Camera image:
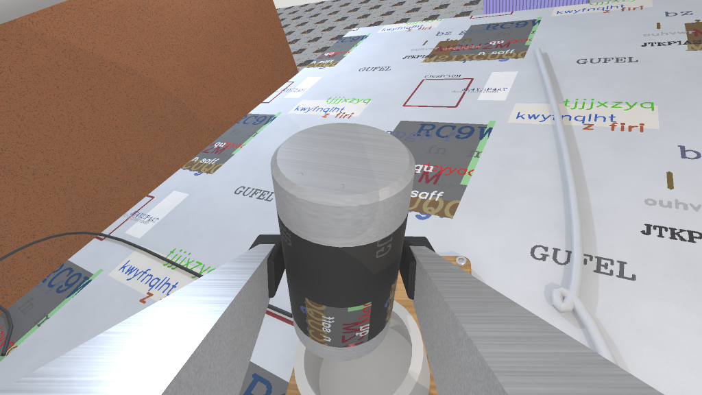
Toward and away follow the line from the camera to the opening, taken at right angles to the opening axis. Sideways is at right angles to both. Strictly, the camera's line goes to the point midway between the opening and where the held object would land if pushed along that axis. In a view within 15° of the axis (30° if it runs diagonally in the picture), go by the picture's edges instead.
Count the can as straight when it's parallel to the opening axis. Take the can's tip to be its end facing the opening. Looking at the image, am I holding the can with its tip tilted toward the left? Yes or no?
Yes

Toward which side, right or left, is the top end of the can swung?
right

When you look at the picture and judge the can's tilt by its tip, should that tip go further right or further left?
The tip should go further right.

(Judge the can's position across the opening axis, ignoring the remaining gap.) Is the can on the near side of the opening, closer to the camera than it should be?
No

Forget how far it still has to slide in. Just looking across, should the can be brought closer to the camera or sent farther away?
closer
